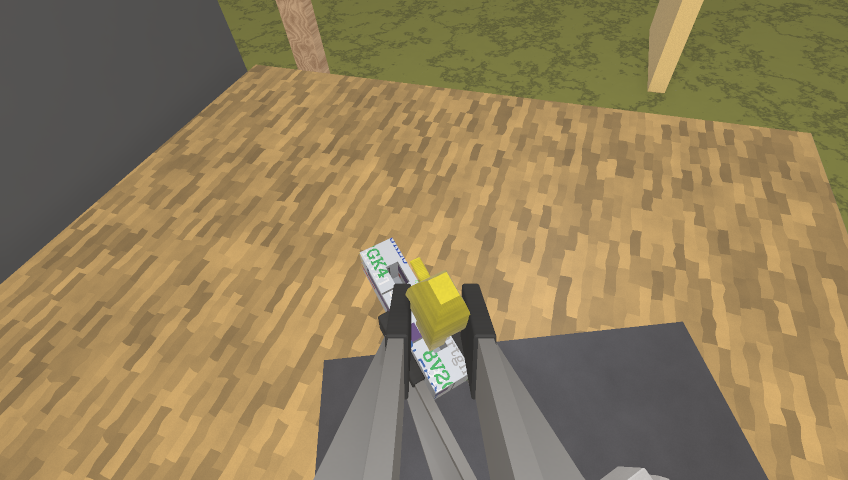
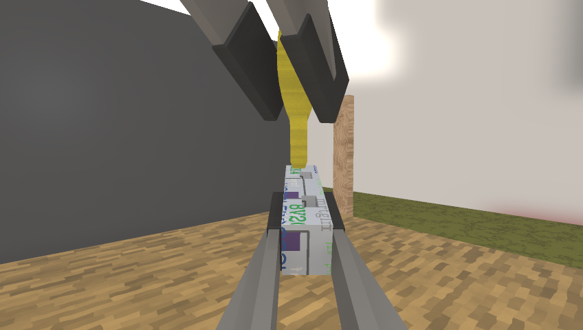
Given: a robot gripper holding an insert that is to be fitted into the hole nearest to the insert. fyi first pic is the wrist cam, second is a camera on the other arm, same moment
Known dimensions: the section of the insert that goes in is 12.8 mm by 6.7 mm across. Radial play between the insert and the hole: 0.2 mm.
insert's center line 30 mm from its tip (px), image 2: (298, 92)
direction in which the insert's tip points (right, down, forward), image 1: [-0.05, 0.43, 0.90]
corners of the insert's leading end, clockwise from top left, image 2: (293, 161), (304, 161), (304, 168), (293, 168)
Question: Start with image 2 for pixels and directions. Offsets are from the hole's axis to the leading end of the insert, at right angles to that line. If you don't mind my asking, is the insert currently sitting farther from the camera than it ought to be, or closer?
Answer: closer
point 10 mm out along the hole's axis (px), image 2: (309, 180)
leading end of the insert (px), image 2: (299, 164)
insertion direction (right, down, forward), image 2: [0.00, 0.96, 0.28]
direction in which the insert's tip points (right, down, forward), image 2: [0.02, 0.94, 0.34]
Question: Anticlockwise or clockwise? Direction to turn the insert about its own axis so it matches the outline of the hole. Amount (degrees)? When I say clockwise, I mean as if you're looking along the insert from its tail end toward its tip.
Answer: anticlockwise, 2°
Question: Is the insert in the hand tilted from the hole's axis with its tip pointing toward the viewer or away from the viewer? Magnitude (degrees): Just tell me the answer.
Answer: away, 4°
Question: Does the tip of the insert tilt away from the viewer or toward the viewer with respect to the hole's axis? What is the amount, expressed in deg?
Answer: away, 4°
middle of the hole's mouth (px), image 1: (434, 337)
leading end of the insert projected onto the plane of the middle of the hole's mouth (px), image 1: (427, 346)
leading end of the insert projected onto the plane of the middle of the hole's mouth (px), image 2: (298, 202)
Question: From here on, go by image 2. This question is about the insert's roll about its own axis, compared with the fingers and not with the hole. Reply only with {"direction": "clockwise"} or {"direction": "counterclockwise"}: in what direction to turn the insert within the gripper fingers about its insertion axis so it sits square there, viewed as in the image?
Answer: {"direction": "clockwise"}
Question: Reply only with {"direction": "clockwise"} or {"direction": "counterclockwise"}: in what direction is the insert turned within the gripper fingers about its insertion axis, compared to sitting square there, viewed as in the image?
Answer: {"direction": "counterclockwise"}
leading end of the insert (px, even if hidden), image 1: (429, 336)
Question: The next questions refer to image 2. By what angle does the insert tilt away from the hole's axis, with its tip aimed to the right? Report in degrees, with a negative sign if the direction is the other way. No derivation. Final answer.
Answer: 1
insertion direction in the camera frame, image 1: [-0.03, 0.48, 0.87]
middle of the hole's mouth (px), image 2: (309, 201)
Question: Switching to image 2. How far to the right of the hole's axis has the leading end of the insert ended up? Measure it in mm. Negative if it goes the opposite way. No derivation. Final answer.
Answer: -4.8
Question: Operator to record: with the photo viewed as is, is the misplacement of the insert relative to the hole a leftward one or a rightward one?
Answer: Leftward
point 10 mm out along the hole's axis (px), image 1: (435, 331)
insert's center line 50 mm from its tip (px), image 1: (439, 302)
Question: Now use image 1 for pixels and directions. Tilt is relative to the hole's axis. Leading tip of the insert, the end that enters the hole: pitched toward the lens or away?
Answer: Away
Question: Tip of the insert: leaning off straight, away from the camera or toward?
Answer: Away
